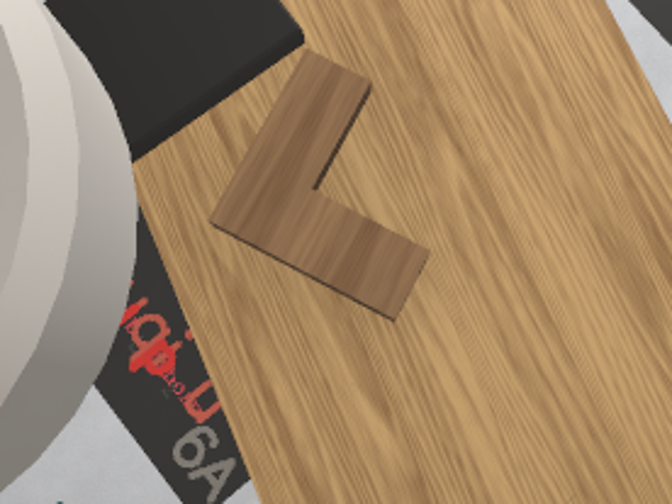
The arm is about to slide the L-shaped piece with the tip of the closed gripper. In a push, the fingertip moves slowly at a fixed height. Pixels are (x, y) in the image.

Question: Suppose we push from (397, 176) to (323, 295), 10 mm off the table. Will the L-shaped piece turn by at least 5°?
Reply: Yes
